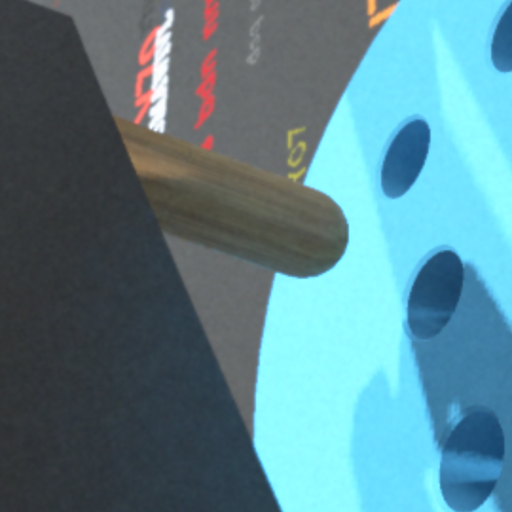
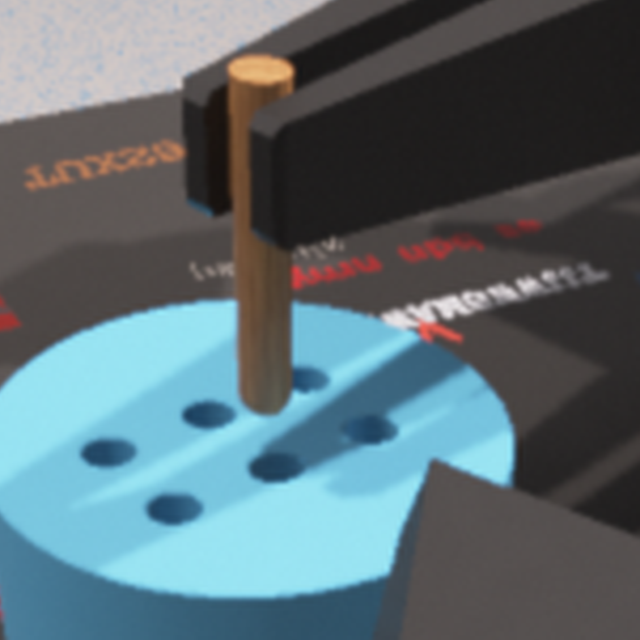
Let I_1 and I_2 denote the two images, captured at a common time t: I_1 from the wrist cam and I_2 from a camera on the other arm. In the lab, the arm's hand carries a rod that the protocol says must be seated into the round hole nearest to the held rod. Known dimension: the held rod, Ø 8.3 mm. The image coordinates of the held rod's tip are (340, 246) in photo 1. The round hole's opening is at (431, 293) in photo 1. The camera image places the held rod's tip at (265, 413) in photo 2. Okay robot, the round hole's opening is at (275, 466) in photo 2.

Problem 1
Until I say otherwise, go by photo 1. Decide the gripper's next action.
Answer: Shift the rod 1 mm toward the bottom of the picture and 1 mm toward the viewer. Then guide it straight in.
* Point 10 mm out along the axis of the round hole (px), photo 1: (336, 257)
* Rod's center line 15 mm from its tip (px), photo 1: (194, 194)
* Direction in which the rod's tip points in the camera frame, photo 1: [0.92, 0.32, 0.22]
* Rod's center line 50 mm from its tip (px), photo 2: (260, 81)
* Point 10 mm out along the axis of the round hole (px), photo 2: (273, 409)
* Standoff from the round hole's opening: 10 mm
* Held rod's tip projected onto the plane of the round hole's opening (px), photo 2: (267, 467)
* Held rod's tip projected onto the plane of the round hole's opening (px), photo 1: (431, 280)
